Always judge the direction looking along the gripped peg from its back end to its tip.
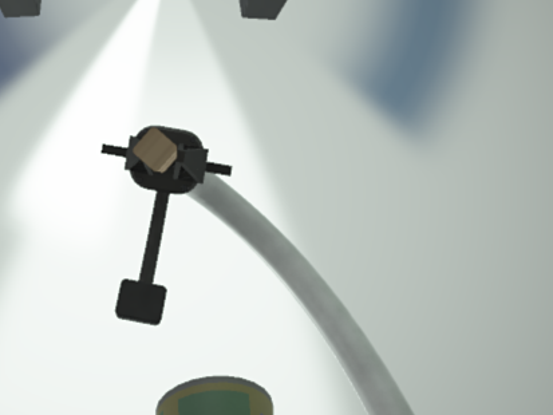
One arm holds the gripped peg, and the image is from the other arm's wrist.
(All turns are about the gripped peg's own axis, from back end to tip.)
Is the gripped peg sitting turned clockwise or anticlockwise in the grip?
Anticlockwise

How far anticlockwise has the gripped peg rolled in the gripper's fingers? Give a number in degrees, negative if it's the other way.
32
